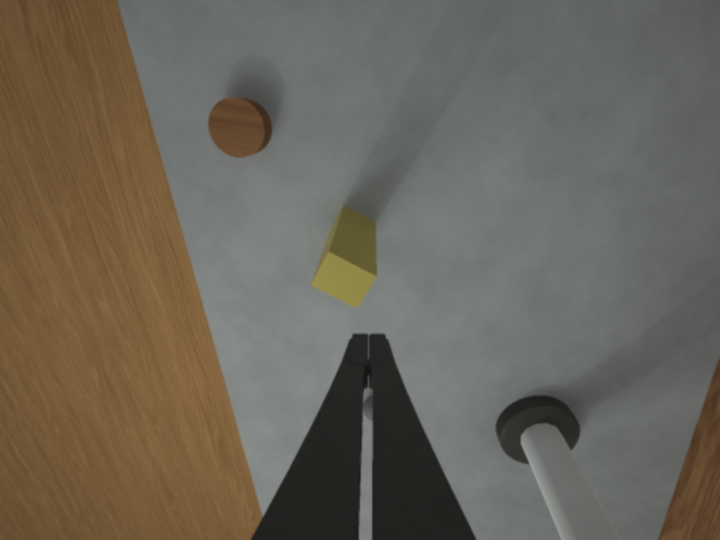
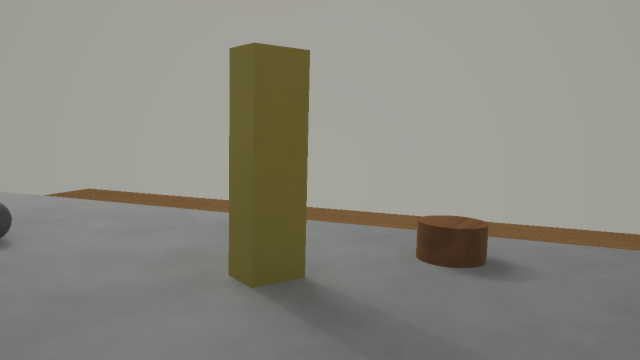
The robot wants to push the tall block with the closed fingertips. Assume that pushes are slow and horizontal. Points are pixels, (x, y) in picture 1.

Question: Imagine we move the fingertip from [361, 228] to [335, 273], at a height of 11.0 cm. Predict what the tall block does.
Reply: It starts to tip over.
